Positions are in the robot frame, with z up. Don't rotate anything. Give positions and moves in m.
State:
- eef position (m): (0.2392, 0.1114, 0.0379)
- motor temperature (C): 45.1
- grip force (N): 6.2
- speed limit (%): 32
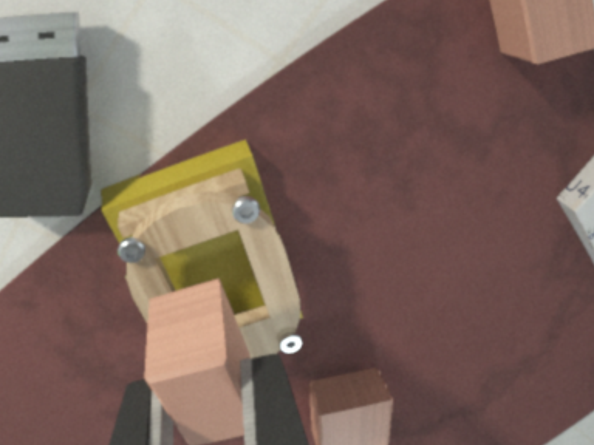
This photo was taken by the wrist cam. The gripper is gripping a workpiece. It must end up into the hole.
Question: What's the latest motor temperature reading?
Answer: 45.1 C
